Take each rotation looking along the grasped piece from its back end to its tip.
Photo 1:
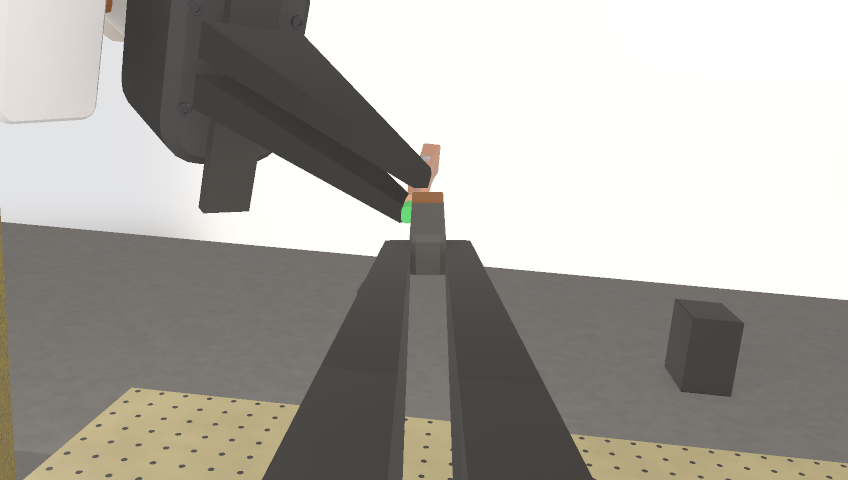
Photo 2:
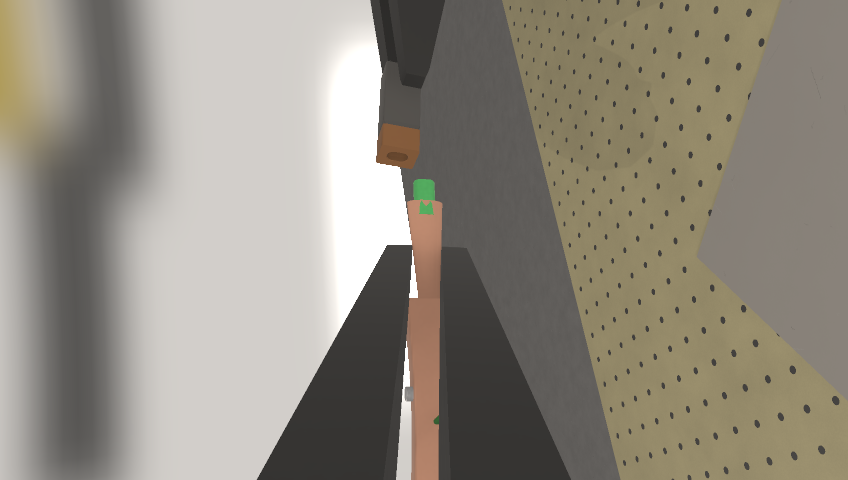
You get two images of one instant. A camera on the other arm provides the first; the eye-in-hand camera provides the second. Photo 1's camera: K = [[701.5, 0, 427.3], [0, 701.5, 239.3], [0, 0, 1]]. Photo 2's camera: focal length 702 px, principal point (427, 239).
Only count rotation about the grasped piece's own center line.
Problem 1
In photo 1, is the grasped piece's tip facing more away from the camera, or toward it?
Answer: Toward
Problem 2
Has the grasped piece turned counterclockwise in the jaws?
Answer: No
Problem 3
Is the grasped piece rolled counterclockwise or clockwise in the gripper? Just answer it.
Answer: Clockwise
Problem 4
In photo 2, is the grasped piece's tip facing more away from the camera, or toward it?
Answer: Away
